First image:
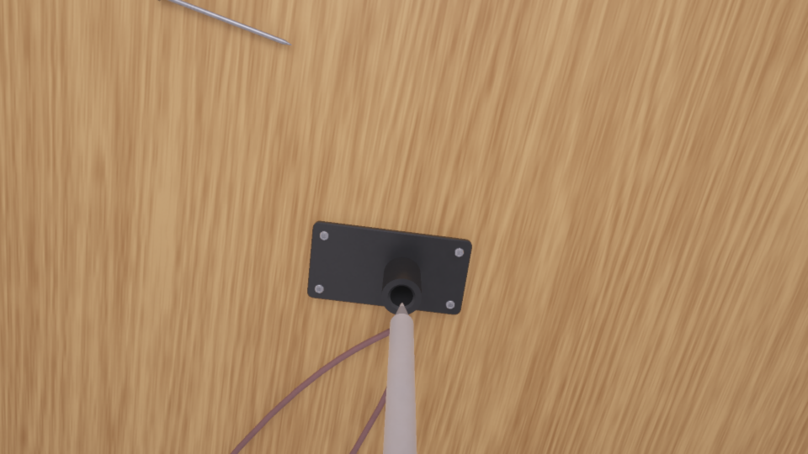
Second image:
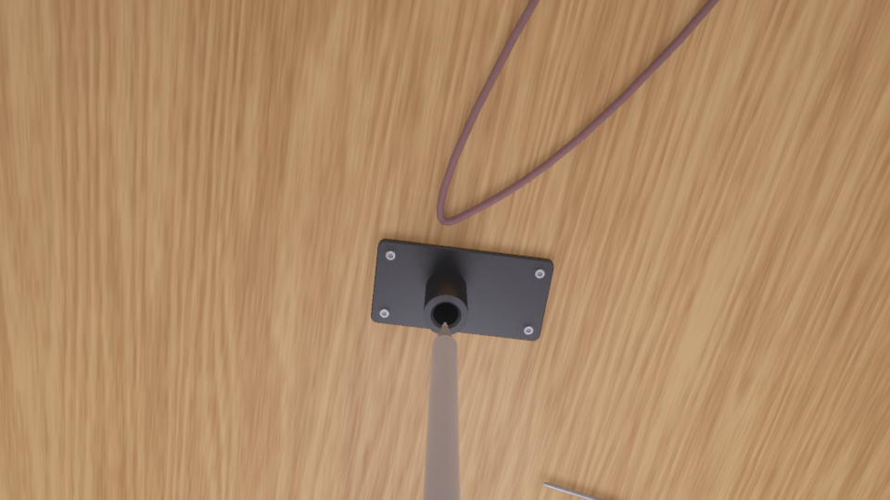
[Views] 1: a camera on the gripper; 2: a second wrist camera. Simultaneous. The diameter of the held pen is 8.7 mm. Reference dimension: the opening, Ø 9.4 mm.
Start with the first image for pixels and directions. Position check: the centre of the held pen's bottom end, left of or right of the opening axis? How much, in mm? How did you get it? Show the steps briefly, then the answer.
Leading end at x=402, y=304, opening at x=401, y=297
Gap along the axis ≈ 6.3 mm
Pushed straight in, it lands at x=402, y=297
Its miss has a component of 0.6 px right
Scale that way ≈ 2.45 px/mm
Offset = 0.6 / 2.45 = 0.2 mm
Final answer: right, 0.2 mm
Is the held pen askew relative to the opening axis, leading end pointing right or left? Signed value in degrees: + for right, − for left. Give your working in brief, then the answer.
Leading end at x=402, y=304
50 mm back along its center line: x=401, y=373
If it were straight, that would be at x=400, y=373
The difference has a component of 0.5 px right
At about 3.16 px/mm, that's 0.5 / 3.16 = 0.2 mm
Its tail end leans asin(0.2 / 50) = 0° that way
Final answer: 0
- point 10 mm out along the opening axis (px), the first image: x=401, y=308
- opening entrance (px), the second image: x=445, y=315
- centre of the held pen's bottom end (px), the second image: x=445, y=323
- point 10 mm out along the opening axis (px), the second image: x=445, y=328
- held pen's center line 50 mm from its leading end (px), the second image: x=443, y=404
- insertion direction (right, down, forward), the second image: [0.00, -0.36, 0.93]
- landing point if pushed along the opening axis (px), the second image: x=445, y=315
